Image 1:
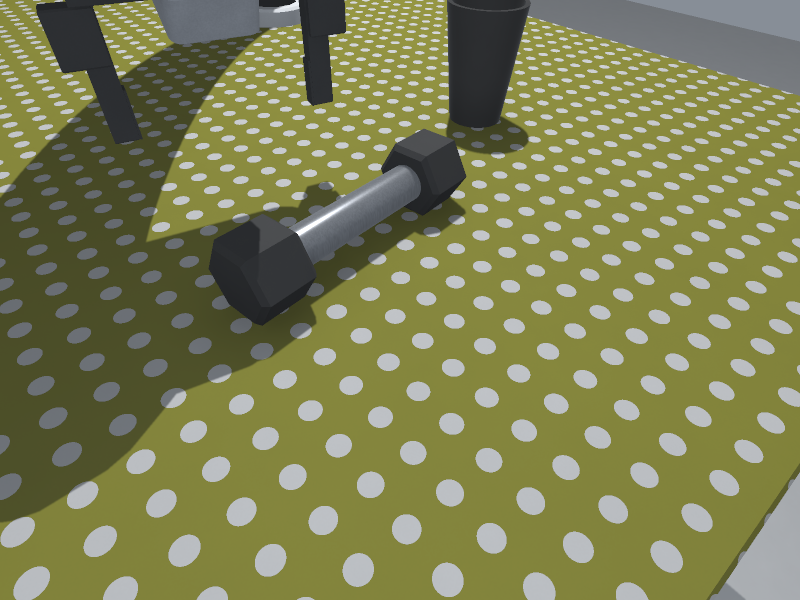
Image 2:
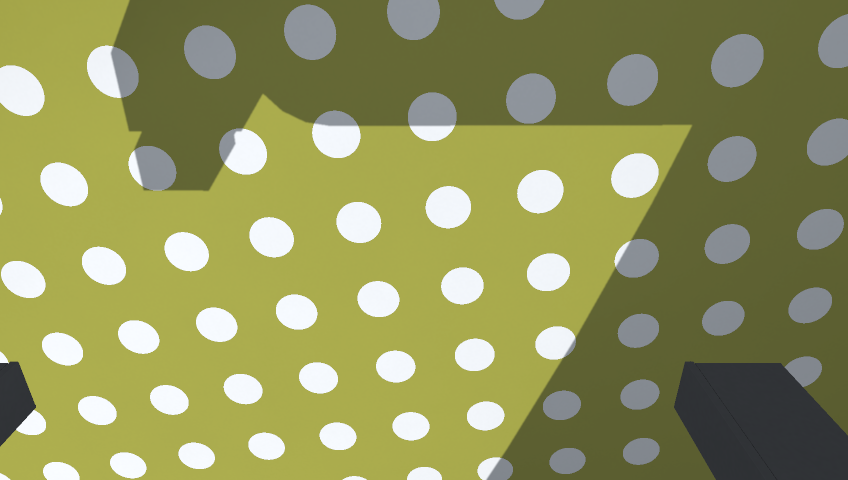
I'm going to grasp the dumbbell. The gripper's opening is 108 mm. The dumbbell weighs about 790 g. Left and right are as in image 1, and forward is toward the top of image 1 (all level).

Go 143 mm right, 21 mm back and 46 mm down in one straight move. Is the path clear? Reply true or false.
false
